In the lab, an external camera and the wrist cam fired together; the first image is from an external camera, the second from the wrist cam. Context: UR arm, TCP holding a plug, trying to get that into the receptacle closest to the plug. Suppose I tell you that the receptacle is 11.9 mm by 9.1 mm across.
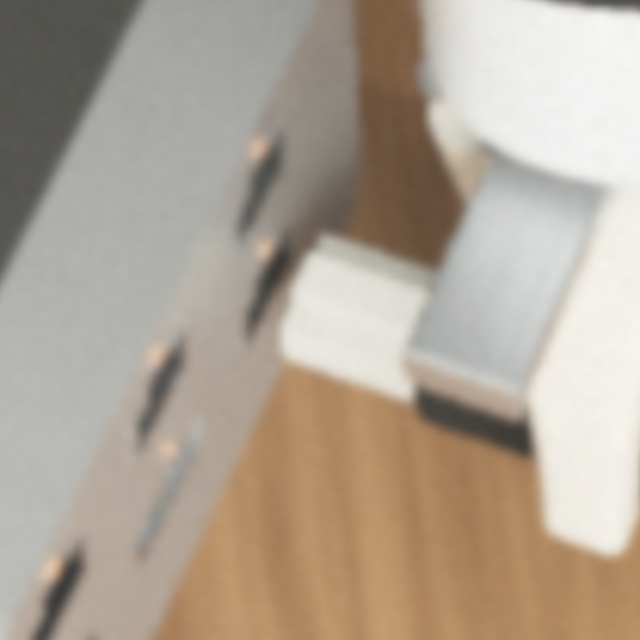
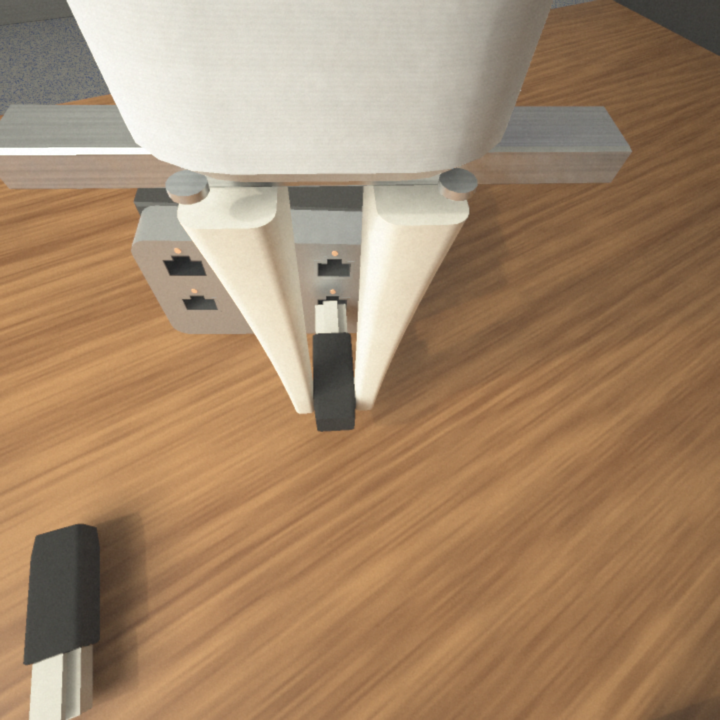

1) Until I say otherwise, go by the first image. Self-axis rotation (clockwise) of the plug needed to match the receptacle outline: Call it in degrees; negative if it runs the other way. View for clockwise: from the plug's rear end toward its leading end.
3.1

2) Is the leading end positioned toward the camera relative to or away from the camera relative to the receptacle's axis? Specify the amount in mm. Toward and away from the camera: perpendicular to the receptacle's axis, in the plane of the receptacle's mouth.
2.9 mm toward

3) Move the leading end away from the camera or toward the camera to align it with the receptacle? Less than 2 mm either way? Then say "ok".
away
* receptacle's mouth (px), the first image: x=267, y=288
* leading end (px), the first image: x=302, y=295
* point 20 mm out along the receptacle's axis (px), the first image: x=444, y=350
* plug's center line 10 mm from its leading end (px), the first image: x=391, y=326
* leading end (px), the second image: x=330, y=309
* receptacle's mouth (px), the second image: x=332, y=304
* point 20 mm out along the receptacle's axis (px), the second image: x=334, y=347
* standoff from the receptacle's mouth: 4.5 mm
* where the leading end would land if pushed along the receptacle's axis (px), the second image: x=330, y=300
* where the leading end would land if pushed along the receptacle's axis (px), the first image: x=263, y=281

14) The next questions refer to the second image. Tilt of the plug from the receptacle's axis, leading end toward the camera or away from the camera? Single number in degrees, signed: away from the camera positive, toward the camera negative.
0.2
